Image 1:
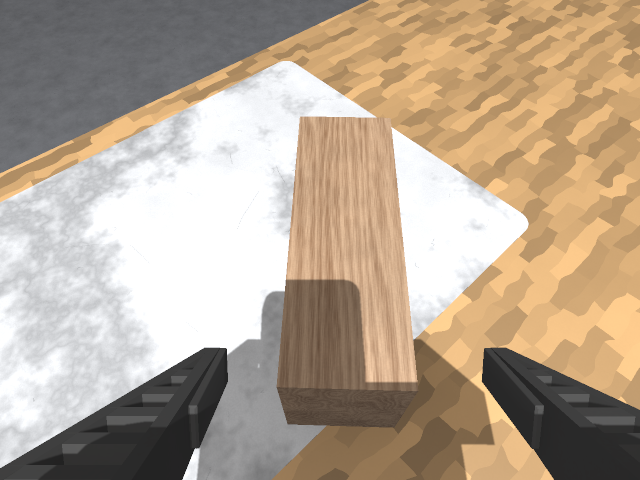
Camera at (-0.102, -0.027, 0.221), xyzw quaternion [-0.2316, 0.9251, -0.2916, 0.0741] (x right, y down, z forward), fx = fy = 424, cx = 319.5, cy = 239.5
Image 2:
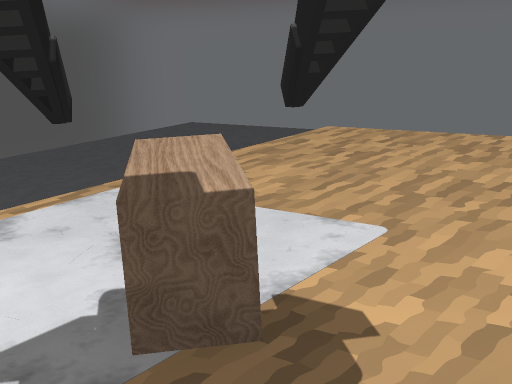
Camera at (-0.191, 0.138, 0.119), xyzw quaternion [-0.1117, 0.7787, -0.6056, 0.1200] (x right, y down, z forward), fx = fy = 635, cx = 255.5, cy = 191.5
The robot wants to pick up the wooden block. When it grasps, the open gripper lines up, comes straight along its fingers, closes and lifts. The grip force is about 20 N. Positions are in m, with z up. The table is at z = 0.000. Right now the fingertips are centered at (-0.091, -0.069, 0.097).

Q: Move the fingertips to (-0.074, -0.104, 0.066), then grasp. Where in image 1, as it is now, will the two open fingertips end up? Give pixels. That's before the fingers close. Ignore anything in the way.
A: (258, 295) and (442, 295)

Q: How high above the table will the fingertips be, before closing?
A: 0.066 m

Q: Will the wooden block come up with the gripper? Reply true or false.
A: false

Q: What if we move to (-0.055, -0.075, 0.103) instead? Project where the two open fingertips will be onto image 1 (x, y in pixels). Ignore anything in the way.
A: (141, 289) and (380, 288)

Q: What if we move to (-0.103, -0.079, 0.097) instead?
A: (281, 353) and (532, 353)

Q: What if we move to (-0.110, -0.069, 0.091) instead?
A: (285, 401) and (539, 401)

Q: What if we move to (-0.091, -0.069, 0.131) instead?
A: (201, 315) and (528, 315)
